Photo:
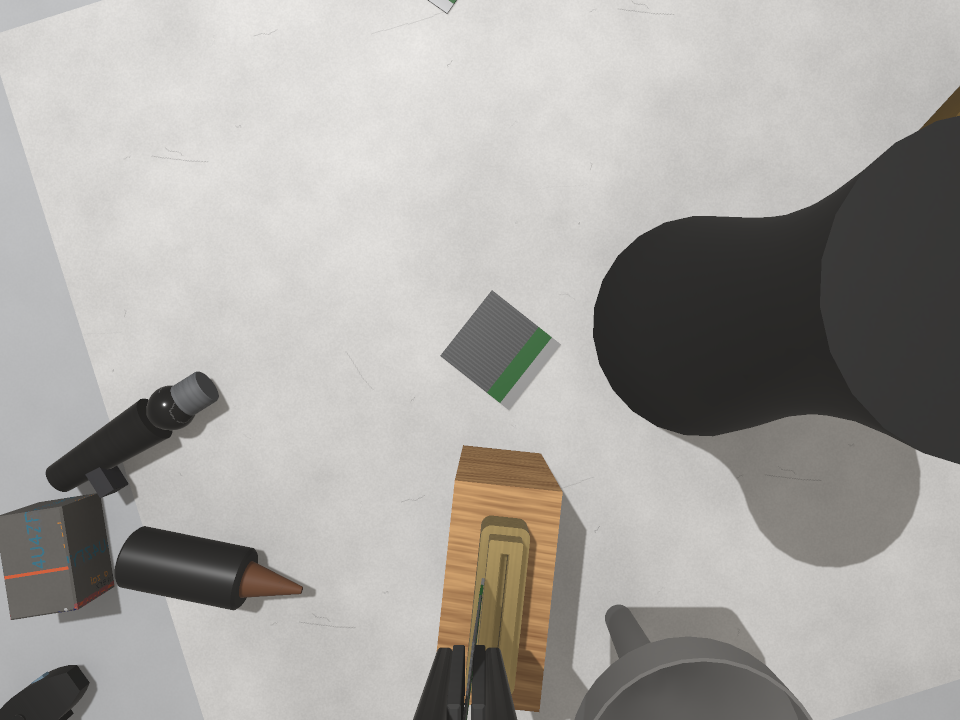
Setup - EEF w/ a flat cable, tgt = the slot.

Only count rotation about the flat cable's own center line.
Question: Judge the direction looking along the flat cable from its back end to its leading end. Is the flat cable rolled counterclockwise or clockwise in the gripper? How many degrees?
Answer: clockwise, 7.0°
